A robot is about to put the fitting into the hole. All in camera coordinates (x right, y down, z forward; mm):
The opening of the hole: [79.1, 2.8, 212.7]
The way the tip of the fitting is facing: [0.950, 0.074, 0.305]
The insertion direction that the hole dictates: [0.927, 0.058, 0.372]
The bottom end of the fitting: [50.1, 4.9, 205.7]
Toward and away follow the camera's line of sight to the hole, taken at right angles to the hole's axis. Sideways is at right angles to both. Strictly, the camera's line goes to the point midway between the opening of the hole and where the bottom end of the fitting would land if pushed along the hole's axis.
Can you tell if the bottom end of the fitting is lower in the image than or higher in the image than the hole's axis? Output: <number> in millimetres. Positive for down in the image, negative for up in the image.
4.0

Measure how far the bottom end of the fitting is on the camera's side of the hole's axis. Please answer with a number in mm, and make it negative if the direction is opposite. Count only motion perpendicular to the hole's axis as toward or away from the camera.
-4.2

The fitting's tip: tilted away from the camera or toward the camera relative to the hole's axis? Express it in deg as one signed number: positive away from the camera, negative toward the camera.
-4

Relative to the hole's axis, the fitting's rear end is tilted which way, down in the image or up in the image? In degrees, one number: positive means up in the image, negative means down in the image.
1
